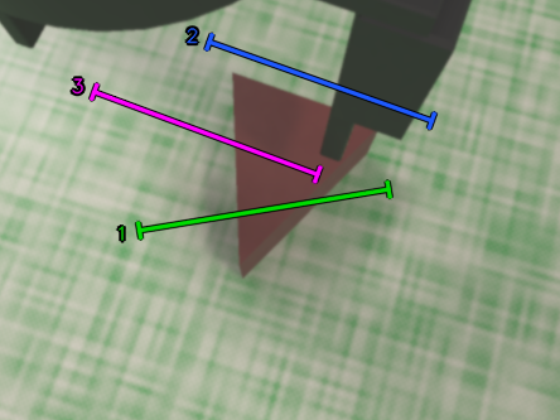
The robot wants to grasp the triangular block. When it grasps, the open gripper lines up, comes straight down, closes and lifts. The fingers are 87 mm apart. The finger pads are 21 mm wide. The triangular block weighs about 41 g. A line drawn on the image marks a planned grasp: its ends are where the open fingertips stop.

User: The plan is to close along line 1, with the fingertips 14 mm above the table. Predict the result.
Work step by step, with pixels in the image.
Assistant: Open fingertips: (139, 230) and (388, 189)
Way in: clear.
The fingers overlap it by 13 mm from their tips.
Width at the pads: 29 mm
Once gripped, the pads press on it about 25° from head-on.
Weight: about 41 g
Center of mass: (283, 165), 15 mm horizontally from the middle of where it's gripped
The pads can hold that.
Answer: It's held firmly, and lifts cleanly.
